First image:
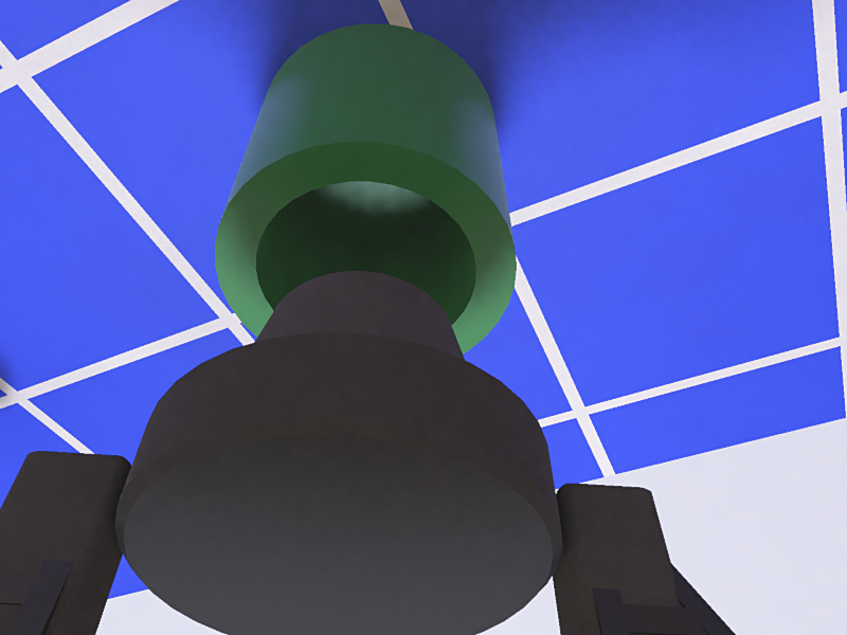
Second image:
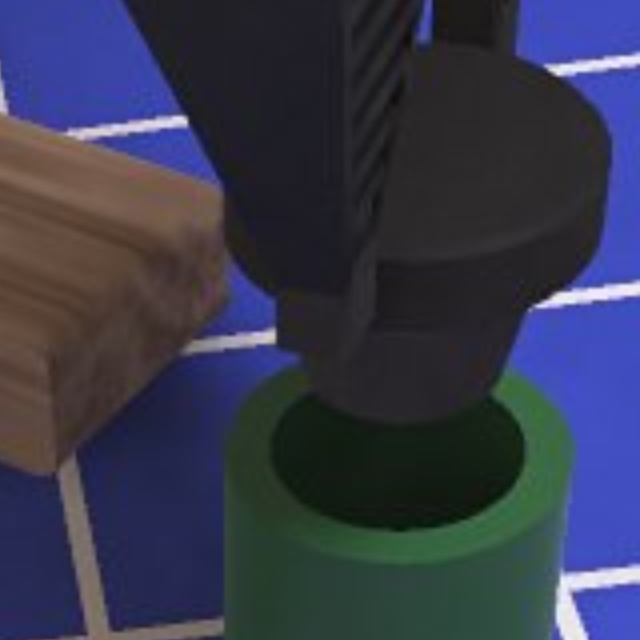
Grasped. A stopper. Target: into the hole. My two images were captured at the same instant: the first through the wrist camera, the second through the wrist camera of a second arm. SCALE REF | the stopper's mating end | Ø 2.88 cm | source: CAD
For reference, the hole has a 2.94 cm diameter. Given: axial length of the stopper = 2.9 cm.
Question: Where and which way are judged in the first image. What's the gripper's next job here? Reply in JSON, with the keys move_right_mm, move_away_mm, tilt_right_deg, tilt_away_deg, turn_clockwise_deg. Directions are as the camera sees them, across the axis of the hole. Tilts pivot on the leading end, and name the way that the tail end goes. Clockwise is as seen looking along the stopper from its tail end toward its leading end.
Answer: {"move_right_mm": -0.1, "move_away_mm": -0.1, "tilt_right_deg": 0, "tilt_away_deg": 0, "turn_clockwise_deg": 0}
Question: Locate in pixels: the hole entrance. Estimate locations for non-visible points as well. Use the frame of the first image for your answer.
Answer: [366, 276]
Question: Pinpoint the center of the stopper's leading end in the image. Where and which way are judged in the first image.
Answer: [361, 343]
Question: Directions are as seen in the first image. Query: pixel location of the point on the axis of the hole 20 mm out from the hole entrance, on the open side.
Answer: [356, 387]
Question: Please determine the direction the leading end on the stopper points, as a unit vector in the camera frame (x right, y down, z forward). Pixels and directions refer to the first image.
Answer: [0.00, -0.67, 0.74]
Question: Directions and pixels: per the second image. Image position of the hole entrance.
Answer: [396, 447]
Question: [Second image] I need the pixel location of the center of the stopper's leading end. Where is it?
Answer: [402, 360]
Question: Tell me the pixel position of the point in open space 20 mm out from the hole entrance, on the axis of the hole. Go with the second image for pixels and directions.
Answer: [404, 308]
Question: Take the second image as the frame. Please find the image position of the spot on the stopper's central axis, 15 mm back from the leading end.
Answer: [408, 250]
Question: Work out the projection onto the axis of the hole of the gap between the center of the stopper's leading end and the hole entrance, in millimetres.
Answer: 13
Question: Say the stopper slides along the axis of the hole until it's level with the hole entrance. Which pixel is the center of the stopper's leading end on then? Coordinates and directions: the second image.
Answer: [397, 447]
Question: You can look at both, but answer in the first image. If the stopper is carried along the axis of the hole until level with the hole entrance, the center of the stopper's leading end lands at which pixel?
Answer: [367, 277]
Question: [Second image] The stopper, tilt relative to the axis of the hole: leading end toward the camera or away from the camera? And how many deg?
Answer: 0°
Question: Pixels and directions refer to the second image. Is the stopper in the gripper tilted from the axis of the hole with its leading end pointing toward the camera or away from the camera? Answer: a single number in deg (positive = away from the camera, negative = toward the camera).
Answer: 0
